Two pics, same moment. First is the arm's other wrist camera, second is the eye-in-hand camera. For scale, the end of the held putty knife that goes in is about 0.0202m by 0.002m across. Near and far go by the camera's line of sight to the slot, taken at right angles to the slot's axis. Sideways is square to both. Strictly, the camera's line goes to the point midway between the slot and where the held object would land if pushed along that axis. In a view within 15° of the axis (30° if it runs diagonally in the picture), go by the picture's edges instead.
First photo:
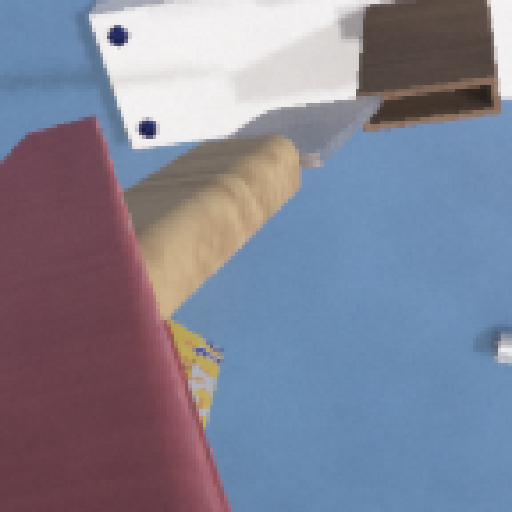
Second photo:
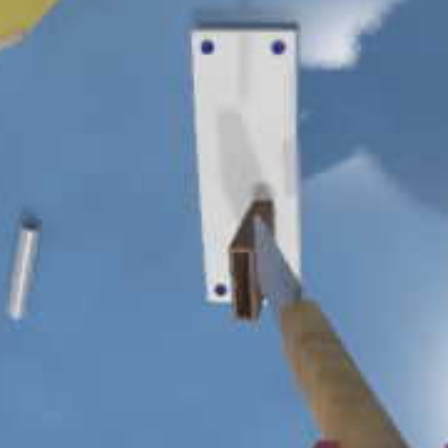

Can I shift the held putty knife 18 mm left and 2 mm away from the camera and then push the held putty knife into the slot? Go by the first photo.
No. That move goes the wrong way. Swing the held putty knife's tail end 8.8 deg right and 19.6 deg away from the camera, pivoting on its tip. Move the held putty knife 18 mm right and 2 mm away from the camera. Then guide it straight in.
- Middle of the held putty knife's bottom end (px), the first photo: (329, 103)
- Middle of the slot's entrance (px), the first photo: (429, 105)
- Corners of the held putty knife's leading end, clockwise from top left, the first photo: (276, 107), (382, 94), (383, 100), (277, 113)
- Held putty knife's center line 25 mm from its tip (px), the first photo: (296, 129)
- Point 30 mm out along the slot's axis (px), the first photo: (428, 198)
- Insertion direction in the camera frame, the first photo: [0.23, -0.56, 0.80]
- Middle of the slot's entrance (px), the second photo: (242, 285)
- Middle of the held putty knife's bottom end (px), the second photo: (257, 246)
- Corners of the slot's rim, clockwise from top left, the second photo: (232, 252), (248, 252), (251, 318), (237, 317)
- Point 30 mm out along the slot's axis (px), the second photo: (221, 336)
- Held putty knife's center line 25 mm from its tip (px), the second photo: (274, 279)
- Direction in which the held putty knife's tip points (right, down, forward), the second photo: [-0.33, -0.28, 0.90]
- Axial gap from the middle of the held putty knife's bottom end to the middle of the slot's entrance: 6 mm
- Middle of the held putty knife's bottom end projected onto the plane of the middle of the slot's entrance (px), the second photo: (260, 237)
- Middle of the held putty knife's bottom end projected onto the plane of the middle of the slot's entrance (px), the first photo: (331, 87)
